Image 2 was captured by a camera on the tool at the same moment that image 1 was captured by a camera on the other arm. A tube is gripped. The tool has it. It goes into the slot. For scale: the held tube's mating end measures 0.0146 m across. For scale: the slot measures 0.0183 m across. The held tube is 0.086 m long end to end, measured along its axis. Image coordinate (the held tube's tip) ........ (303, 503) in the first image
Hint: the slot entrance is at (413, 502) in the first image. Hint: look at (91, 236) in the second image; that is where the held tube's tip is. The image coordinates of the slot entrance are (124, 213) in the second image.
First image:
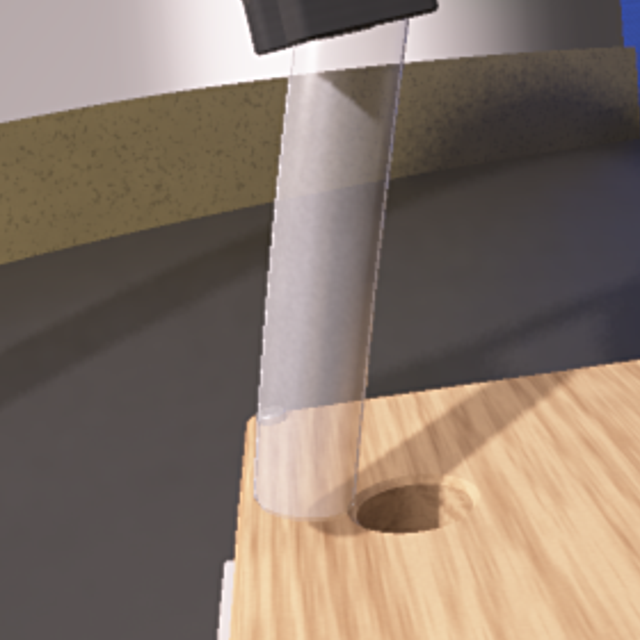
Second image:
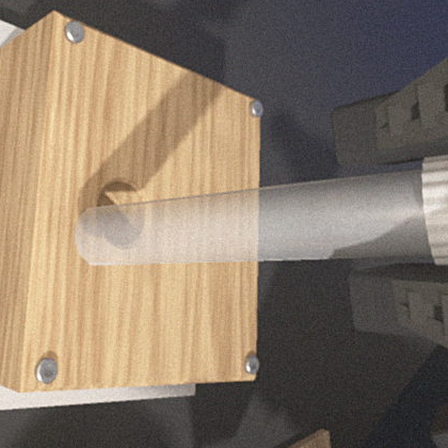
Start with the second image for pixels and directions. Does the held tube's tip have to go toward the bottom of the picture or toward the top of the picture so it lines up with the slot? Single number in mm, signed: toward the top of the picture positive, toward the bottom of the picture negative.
5.4
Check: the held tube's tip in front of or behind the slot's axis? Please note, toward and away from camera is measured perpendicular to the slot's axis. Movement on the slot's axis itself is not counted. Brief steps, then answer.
The second image: tip at (91, 236), slot at (124, 213)
The first image: tip at (303, 503), slot at (413, 502)
Let g be the gap along the axis, d the offset away from the second image's camera, and s the offset downward in the second image
s ≈ 5.4 mm
In the second image it looks -9.1 mm out along the axis: 0.65 g + 0.76 d - 0.02 s = -9.1
In the first image it looks -15.6 mm across the axis (right is positive): 0.96 d + 0.28 s = -15.6
Solving: g = 7.0 mm, d = -17.8 mm
Answer: In front
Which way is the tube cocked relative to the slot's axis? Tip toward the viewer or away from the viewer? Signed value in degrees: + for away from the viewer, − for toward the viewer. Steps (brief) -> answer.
If it were straight, the tube would be seen about 37° from end-on
It's seen about 50° from end-on
Its rear end leans 50 - 37 = 13° away from the viewer, so its tip points toward the viewer
Answer: -13
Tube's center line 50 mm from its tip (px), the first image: (337, 148)
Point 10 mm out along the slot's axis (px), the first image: (405, 442)
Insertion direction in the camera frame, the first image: [0.08, 0.93, 0.35]
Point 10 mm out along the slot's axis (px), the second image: (148, 210)
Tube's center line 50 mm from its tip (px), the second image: (288, 222)
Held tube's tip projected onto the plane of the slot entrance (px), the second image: (76, 237)
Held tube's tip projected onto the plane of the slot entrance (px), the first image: (311, 545)
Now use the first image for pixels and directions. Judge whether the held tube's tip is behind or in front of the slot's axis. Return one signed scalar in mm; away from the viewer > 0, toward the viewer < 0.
-9.3
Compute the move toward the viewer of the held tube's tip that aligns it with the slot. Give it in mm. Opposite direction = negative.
-9.3
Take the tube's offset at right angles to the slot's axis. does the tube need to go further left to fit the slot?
no
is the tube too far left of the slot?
yes
